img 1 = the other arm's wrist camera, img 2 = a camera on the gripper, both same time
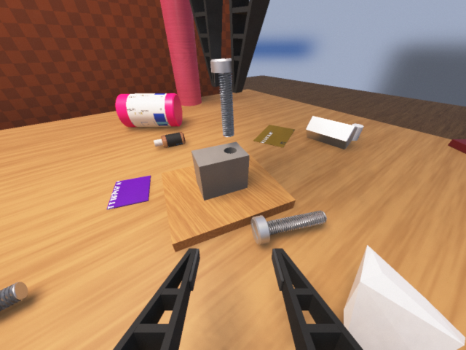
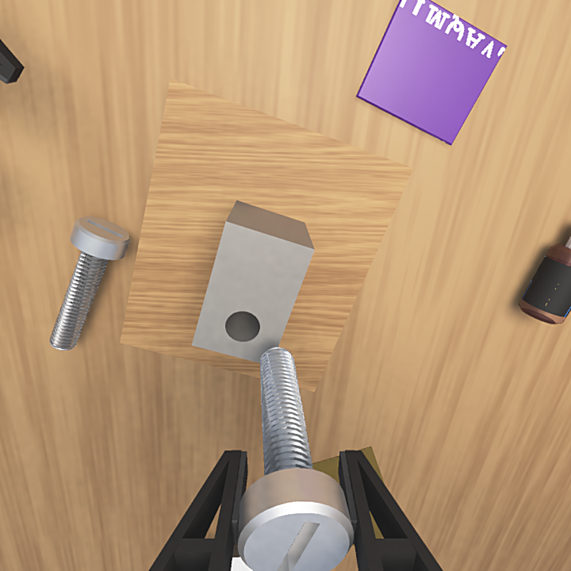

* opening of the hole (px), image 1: (230, 150)
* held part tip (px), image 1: (228, 135)
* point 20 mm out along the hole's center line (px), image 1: (229, 131)
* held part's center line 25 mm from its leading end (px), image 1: (227, 109)
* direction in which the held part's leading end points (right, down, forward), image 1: [0.04, 0.82, 0.58]
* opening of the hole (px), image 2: (242, 326)
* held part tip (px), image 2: (276, 360)
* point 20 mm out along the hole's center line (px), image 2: (238, 357)
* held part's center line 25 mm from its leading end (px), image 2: (282, 409)
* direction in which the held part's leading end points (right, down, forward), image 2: [-0.08, -0.39, 0.92]
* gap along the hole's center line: 9 mm
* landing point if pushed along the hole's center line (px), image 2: (276, 346)
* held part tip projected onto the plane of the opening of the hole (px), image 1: (228, 143)

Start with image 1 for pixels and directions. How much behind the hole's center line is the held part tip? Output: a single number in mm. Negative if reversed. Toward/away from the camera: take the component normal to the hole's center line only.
15

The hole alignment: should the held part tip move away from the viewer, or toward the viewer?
toward

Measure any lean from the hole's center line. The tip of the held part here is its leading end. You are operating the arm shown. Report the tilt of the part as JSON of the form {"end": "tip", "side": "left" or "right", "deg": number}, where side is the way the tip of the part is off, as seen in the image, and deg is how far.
{"end": "tip", "side": "right", "deg": 2}

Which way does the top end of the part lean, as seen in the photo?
Left

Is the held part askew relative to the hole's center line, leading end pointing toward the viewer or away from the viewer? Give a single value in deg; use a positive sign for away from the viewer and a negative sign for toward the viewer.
-2

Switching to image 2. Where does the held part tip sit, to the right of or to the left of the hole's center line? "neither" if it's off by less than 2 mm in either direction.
right
